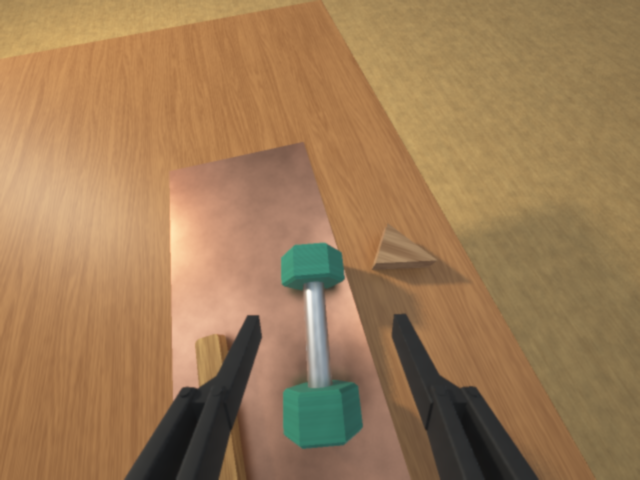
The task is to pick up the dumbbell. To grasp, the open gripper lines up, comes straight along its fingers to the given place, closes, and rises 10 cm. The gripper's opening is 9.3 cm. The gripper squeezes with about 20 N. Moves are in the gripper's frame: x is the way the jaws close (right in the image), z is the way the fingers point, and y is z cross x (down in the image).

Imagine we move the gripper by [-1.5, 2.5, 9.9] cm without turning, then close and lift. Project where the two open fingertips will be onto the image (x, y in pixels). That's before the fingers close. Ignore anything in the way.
[271, 282] and [353, 282]

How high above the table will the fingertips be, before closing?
3.5 cm

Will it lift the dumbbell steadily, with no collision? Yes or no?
No

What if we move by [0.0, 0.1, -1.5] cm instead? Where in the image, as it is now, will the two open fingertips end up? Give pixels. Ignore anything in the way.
[255, 343] and [398, 342]

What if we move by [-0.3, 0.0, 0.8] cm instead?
[259, 318] and [385, 317]

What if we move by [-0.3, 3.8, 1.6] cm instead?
[267, 349] and [380, 349]

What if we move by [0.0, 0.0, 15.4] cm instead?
[289, 243] and [360, 242]
